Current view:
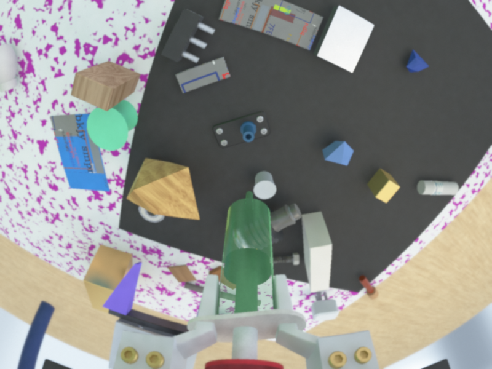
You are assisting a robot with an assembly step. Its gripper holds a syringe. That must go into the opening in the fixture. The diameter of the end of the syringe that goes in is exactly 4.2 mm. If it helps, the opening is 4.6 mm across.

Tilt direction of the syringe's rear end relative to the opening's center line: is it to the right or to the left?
Left
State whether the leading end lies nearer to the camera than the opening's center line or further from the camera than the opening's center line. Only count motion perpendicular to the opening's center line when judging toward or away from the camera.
Further
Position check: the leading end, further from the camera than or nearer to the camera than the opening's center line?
Further
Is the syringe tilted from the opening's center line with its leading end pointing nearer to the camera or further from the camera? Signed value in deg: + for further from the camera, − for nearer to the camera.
-2
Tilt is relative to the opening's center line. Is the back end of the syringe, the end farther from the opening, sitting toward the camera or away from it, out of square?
Away from it
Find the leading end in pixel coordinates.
(249, 193)
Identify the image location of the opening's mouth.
(248, 136)
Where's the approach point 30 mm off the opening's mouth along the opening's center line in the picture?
(248, 155)
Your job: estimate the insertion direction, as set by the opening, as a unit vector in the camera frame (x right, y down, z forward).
[0.00, -0.57, 0.82]
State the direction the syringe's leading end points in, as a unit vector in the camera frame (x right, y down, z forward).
[0.03, -0.59, 0.80]
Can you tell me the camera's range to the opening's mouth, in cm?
19.4 cm
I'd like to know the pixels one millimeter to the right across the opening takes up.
1.3
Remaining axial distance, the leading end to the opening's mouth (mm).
68.3 mm
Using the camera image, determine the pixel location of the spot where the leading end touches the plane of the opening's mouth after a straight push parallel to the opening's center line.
(248, 139)
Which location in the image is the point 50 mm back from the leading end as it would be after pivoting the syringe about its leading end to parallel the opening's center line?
(250, 271)
